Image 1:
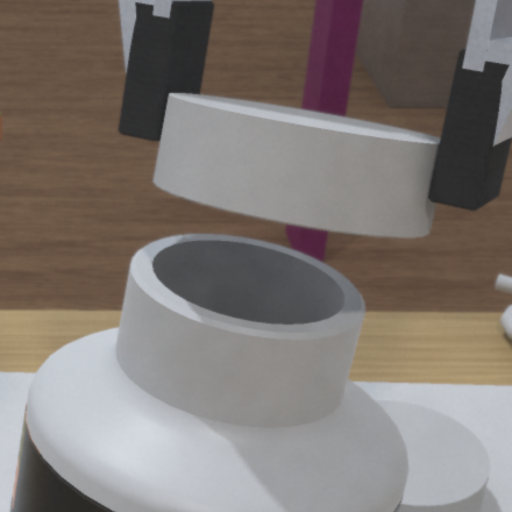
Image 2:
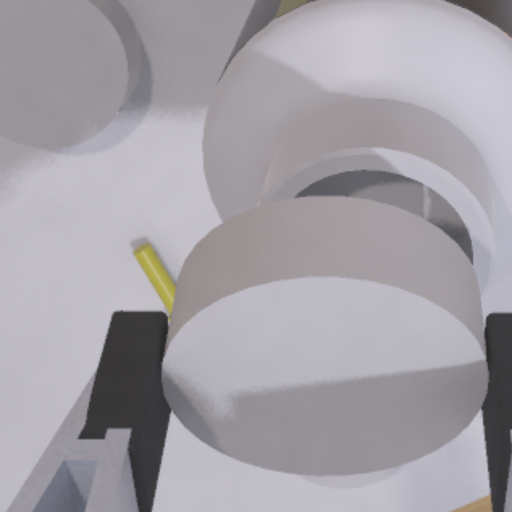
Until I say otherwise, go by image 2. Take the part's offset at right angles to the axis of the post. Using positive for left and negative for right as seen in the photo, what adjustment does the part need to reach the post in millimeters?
-5 mm

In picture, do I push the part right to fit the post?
Yes

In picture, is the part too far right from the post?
No

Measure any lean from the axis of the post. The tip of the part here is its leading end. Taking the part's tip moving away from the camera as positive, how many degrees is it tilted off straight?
-11°

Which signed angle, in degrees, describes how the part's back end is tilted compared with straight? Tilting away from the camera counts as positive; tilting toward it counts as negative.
+11°

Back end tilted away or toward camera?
away

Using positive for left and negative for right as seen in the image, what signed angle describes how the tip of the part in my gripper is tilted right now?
6°

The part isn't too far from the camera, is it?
No, it isn't.

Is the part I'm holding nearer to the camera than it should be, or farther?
It's nearer than it should be.

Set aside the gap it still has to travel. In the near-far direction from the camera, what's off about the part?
It's too near the camera.
